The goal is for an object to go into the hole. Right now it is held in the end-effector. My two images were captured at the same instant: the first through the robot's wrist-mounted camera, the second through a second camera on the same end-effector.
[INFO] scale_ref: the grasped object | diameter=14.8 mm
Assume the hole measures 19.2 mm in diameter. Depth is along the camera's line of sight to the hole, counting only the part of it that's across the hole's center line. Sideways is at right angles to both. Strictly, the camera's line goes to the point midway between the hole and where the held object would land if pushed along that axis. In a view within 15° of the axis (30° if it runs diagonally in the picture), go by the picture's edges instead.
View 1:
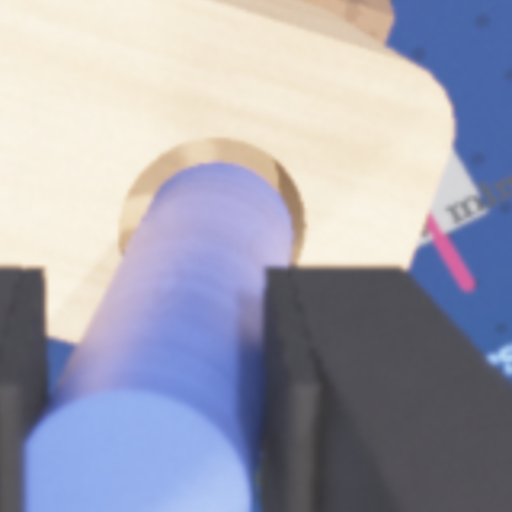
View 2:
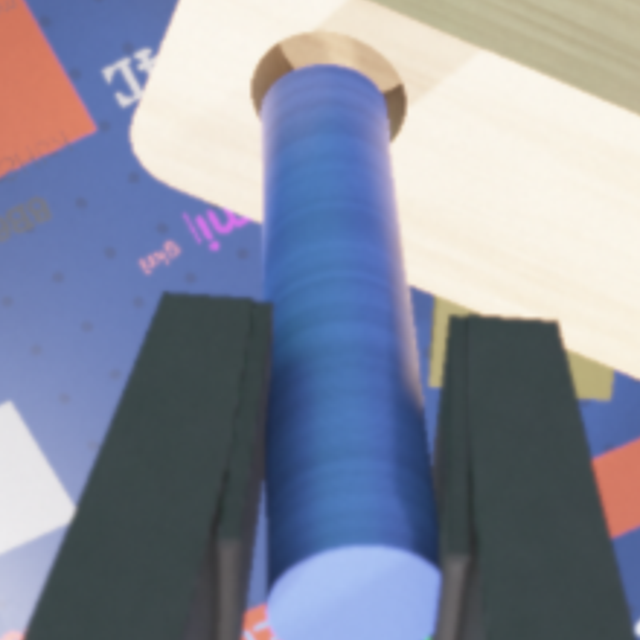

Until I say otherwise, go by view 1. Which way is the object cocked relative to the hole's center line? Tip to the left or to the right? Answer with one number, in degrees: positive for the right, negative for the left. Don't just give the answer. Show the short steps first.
Tip at (217, 235)
50 mm back along its center line: (160, 409)
If it were straight, that would be at (324, 416)
The difference has a component of 136.9 px to the left
At about 14.03 px/mm, that's 136.9 / 14.03 = 9.8 mm
Its rear end leans asin(9.8 / 50) = 11° that way, so its tip points to the right
Final answer: 11
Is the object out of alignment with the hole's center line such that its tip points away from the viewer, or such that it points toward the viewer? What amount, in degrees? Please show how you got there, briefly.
Tip at (217, 235)
50 mm back along its center line: (160, 409)
If it were straight, that would be at (324, 416)
The difference has a component of 80.5 px toward the viewer
At about 12.98 px/mm, that's 80.5 / 12.98 = 6.2 mm
Its rear end leans asin(6.2 / 50) = 7° that way, so its tip points away from the viewer
Final answer: away, 7 degrees
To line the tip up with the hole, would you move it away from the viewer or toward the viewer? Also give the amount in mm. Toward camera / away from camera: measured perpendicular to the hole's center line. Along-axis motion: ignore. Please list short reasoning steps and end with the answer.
View 1: tip at (217, 235), hole at (212, 231)
View 2: tip at (323, 115), hole at (328, 99)
Let g be the gap along the axis, d the offset away from view 1's camera, and s the offset to the right in view 1
s ≈ 0.1 mm
In view 1 it looks 0.6 mm out along the axis: 0.3 g + 0.96 d = 0.6
In view 2 it looks 2.0 mm out along the axis: 0.59 g - 0.6 d + 0.54 s = 2.0
Solving: g = 3.0 mm, d = -0.3 mm
Final answer: away, 0.3 mm
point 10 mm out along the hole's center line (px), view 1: (228, 257)
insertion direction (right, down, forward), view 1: [-0.12, -0.29, 0.95]
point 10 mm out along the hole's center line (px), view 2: (311, 148)
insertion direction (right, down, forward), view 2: [0.13, -0.49, 0.86]
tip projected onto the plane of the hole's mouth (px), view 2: (328, 101)
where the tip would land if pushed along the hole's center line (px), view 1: (212, 228)
